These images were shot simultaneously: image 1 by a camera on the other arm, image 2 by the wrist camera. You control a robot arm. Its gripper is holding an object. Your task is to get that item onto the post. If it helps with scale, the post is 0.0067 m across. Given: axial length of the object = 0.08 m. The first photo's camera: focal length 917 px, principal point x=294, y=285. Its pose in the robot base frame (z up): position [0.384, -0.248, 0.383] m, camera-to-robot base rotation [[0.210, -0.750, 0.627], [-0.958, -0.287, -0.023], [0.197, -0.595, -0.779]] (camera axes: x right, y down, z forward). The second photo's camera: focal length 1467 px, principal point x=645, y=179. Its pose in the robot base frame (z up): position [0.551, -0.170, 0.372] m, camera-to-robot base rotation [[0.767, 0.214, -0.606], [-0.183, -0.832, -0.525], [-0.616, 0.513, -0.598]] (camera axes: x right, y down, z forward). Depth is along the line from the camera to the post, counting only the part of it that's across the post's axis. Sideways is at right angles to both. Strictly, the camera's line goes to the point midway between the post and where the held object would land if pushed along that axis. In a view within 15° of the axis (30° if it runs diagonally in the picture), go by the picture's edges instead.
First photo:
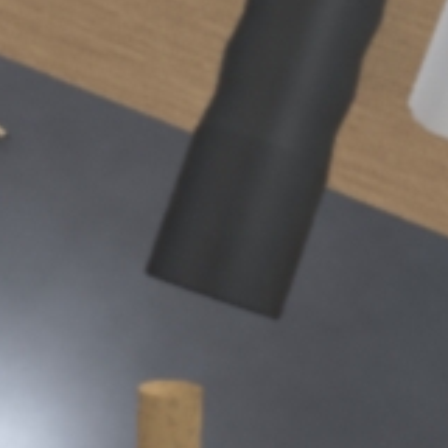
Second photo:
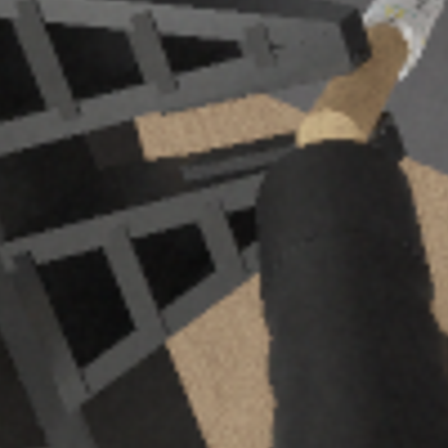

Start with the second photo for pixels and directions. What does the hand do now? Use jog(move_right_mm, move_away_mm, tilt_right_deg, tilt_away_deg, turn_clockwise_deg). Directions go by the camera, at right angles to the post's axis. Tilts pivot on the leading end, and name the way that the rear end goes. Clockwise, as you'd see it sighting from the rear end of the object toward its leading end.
jog(-3.4, -2.0, -18, -6, 0)
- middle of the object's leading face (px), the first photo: x=211, y=297
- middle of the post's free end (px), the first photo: x=170, y=388
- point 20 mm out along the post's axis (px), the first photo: x=178, y=197
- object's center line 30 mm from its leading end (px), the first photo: x=305, y=30
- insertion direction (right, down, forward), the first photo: [-0.06, 0.99, 0.13]
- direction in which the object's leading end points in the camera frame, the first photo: [-0.33, 0.94, -0.03]
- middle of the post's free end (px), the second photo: x=329, y=141
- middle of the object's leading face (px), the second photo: x=335, y=203
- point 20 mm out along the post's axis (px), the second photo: x=292, y=204
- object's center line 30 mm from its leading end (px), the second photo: x=363, y=399
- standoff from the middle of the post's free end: 10 mm
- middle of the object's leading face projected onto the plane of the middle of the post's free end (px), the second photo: x=350, y=173
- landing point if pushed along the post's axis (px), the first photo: x=207, y=387

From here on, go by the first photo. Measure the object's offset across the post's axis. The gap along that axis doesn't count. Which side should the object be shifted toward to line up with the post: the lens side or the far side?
the lens side

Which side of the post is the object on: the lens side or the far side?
the far side
